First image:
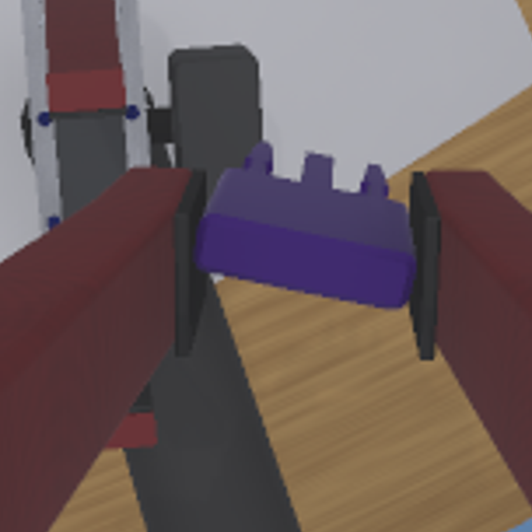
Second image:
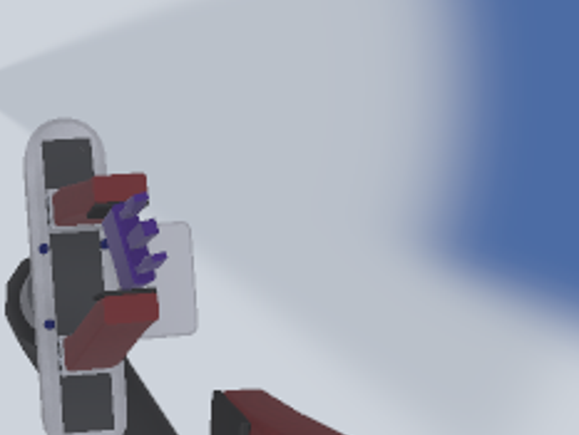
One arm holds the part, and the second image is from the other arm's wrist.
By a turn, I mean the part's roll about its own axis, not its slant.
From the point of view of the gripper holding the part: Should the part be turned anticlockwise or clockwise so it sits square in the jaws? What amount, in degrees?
11° anticlockwise
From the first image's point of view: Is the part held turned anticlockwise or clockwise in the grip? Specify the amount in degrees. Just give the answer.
11° clockwise
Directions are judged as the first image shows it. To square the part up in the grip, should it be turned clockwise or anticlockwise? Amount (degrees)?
11° anticlockwise
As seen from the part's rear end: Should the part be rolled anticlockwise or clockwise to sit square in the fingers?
anticlockwise
